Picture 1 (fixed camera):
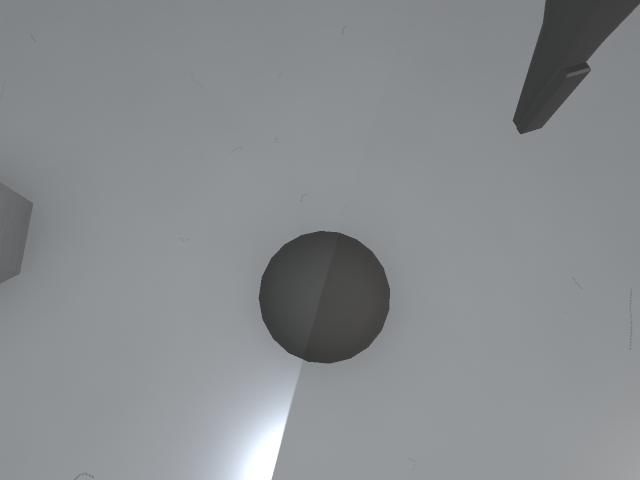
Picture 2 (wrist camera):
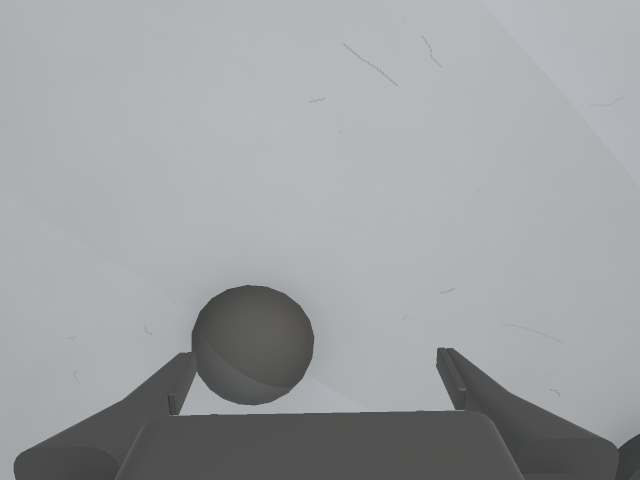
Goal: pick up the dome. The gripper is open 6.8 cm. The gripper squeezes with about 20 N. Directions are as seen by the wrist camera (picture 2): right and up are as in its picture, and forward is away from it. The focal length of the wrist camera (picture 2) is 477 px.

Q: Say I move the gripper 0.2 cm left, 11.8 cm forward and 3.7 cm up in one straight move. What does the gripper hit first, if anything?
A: The table

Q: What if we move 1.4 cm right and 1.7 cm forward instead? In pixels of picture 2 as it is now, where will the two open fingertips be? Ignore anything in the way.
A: (255, 347) and (467, 343)

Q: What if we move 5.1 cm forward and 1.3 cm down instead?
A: (230, 359) and (404, 356)

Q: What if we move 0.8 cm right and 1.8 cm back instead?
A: (211, 379) and (487, 375)

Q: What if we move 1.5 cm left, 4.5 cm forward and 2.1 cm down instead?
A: (188, 386) and (368, 382)

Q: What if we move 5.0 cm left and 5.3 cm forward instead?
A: (105, 326) and (277, 323)

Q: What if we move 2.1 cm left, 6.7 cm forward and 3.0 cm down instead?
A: (189, 391) and (349, 388)

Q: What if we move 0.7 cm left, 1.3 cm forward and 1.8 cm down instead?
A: (183, 408) and (402, 404)

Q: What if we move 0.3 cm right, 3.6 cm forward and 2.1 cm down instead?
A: (230, 393) and (420, 389)
